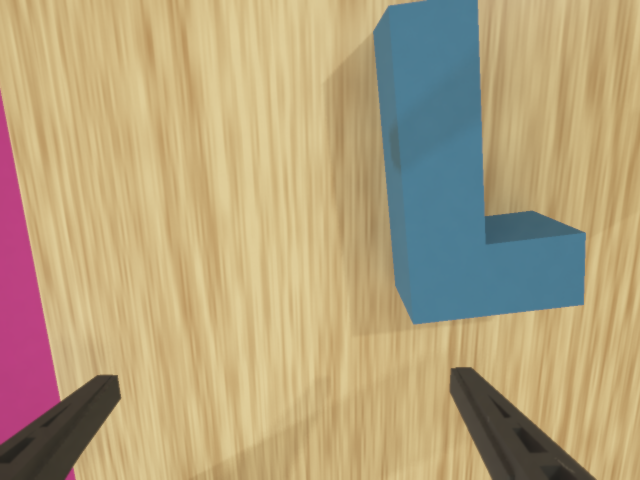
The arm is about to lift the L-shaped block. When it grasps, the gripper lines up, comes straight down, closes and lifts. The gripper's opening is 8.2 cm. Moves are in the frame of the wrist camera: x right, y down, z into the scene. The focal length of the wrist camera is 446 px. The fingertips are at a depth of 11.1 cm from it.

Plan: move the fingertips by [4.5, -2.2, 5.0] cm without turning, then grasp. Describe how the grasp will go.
A finger hits the L-shaped block on the way in.

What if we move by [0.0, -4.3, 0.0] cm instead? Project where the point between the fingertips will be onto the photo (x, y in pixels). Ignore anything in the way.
[284, 208]

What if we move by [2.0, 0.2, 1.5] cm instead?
[358, 373]

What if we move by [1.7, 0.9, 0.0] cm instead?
[354, 417]

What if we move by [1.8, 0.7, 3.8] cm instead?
[348, 369]

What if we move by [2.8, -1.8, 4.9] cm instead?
[372, 289]

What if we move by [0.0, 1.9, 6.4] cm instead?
[297, 378]

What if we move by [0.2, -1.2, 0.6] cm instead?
[293, 329]
